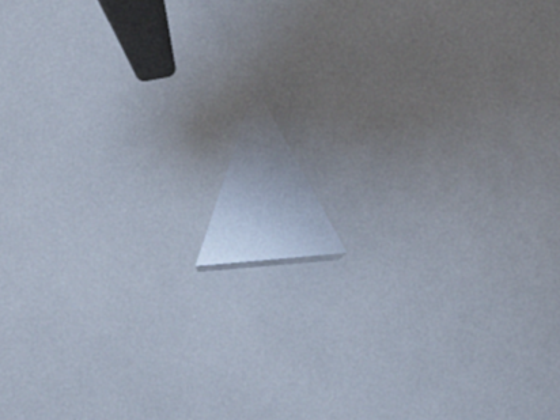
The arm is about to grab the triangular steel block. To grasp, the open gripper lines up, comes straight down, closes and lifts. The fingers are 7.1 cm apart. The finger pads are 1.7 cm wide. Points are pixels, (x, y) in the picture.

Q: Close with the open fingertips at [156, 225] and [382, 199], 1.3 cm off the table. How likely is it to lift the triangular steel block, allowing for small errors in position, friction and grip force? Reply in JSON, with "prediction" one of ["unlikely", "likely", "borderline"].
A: {"prediction": "borderline"}
